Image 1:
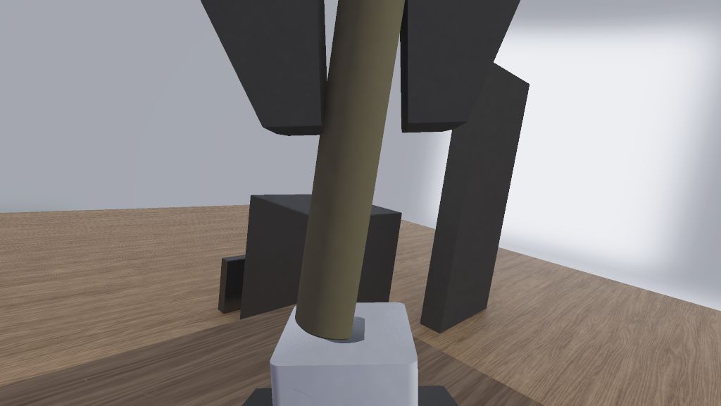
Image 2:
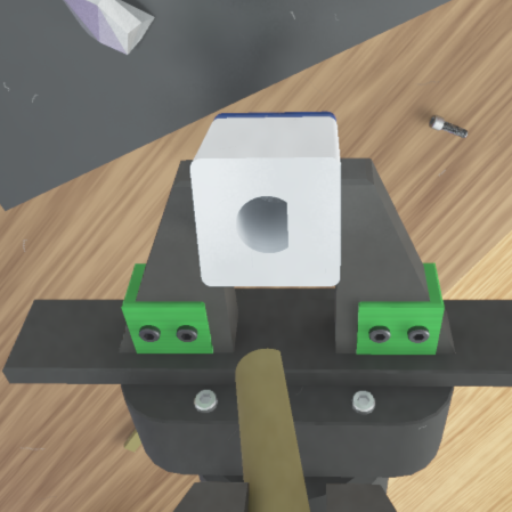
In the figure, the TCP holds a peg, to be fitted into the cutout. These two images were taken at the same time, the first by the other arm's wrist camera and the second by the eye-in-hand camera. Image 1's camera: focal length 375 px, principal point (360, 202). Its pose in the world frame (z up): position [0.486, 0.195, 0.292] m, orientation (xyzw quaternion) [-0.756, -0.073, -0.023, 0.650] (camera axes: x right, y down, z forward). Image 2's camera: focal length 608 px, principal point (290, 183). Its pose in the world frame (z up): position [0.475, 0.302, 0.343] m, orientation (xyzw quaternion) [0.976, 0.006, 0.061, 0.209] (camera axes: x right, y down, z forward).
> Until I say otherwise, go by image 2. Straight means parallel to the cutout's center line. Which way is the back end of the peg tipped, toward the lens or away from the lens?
Toward the lens
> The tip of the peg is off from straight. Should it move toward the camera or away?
toward
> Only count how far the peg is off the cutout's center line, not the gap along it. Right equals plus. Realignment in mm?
-2.5 mm
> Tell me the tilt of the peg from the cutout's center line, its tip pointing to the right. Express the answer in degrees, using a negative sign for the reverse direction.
-10.2
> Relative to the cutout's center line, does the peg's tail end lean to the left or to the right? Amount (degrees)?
10.2° right
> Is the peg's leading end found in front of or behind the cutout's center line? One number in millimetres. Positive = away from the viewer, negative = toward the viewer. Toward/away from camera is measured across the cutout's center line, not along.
+19.4
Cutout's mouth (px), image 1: (346, 328)
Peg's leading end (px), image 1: (331, 322)
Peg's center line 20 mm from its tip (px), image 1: (355, 160)
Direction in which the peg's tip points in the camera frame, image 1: [-0.15, 0.98, 0.15]
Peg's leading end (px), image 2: (264, 370)
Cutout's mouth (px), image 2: (267, 225)
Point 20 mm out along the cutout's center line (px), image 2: (255, 299)
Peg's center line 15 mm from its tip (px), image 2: (275, 448)
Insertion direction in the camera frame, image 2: [0.04, -0.41, 0.91]
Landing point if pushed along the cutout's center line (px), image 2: (269, 327)
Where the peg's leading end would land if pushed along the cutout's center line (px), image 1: (334, 401)
